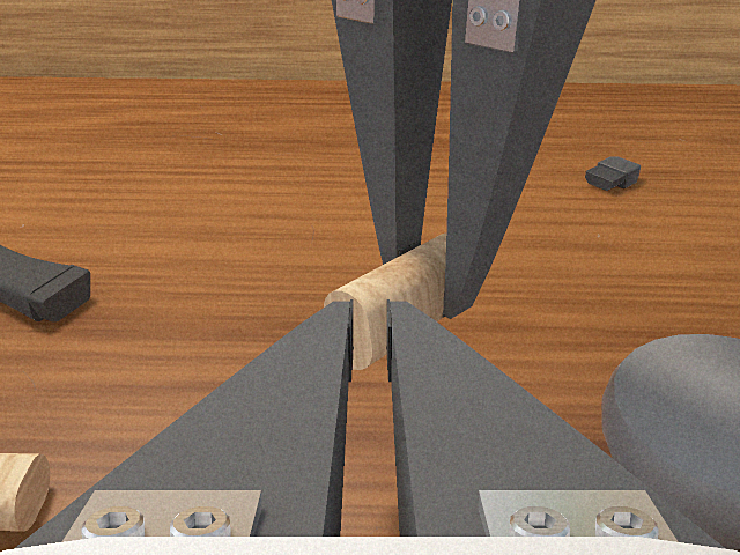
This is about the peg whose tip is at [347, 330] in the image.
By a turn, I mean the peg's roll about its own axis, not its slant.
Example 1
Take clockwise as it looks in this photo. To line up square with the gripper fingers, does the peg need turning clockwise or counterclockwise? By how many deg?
clockwise, 12 degrees
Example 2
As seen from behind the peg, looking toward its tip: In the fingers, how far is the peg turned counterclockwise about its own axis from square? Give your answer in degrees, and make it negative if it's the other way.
-12
